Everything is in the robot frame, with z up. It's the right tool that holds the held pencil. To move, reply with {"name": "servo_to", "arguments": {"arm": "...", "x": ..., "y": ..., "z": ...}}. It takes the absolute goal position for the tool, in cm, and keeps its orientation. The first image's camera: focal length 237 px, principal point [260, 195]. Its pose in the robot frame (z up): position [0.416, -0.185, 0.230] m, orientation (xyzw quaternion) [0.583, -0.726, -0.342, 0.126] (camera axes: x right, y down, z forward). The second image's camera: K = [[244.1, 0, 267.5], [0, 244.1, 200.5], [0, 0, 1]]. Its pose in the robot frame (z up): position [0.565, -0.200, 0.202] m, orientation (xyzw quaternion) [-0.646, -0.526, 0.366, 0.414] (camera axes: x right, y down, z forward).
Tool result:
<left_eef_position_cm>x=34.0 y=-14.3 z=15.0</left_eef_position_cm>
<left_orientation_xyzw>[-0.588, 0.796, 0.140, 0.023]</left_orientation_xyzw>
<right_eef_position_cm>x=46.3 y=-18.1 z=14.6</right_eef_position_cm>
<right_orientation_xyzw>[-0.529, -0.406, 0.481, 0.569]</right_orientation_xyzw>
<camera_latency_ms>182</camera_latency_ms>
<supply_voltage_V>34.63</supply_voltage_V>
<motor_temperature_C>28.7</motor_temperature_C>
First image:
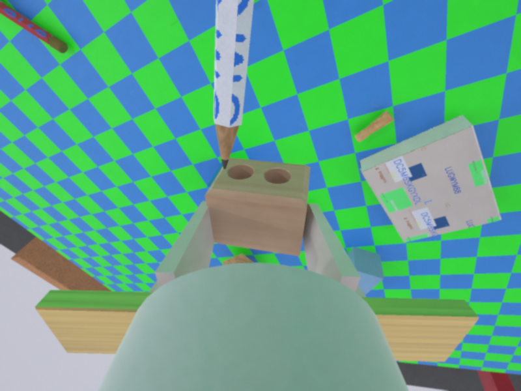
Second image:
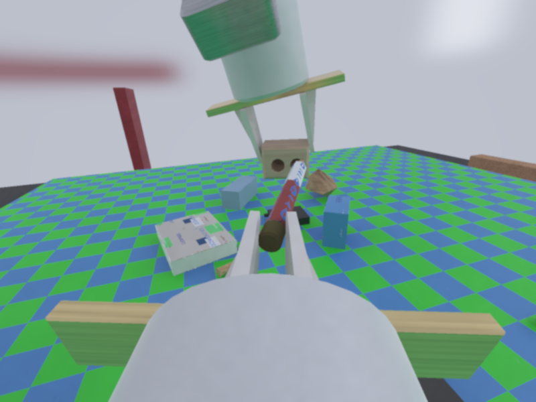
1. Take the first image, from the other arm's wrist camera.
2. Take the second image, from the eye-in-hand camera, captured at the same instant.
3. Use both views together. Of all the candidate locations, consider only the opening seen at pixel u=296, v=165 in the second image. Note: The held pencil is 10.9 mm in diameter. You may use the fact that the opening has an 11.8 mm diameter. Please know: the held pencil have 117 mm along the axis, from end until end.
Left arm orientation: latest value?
[-0.588, 0.796, 0.140, 0.023]
